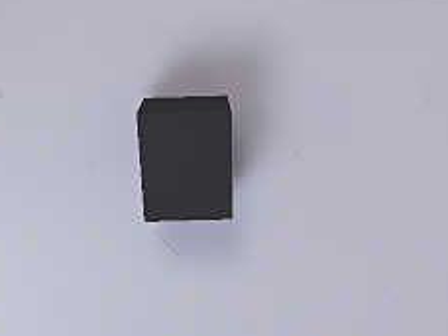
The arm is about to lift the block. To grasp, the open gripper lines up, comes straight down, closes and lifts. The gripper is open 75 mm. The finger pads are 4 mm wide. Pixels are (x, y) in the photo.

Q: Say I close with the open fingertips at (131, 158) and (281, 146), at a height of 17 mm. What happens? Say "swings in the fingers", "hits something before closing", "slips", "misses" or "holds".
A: holds
